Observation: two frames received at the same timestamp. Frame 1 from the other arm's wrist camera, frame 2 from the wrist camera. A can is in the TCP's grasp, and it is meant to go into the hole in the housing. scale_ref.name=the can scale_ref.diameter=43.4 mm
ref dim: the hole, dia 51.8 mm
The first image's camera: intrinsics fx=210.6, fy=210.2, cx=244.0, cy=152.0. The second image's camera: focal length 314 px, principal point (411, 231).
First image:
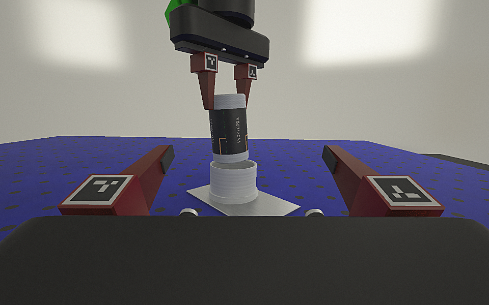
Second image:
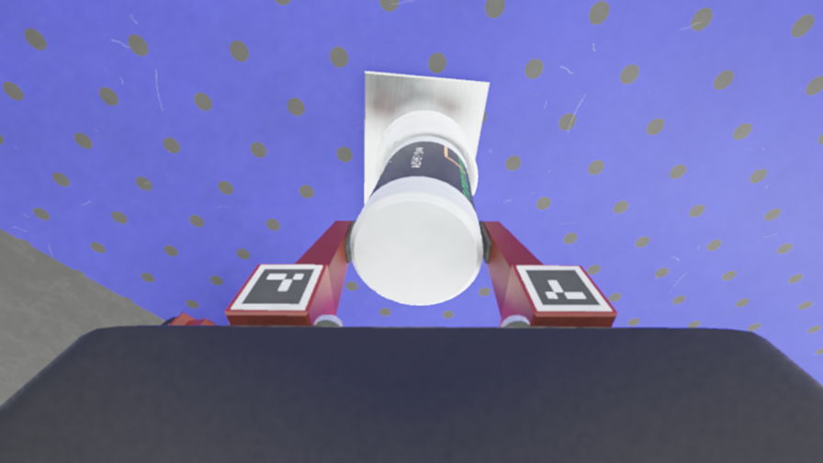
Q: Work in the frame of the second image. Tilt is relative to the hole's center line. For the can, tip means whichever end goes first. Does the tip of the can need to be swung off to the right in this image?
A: No.
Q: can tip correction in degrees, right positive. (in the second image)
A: -5
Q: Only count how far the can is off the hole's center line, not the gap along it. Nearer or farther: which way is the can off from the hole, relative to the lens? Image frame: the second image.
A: Nearer
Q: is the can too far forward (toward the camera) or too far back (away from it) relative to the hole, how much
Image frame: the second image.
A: too far forward, 4.0 mm
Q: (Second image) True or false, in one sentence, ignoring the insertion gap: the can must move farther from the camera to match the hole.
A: True, it must move farther from the camera.
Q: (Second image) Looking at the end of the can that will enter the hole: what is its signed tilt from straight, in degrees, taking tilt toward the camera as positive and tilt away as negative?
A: -2°
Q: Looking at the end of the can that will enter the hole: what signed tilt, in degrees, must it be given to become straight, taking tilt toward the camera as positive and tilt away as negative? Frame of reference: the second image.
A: 2°
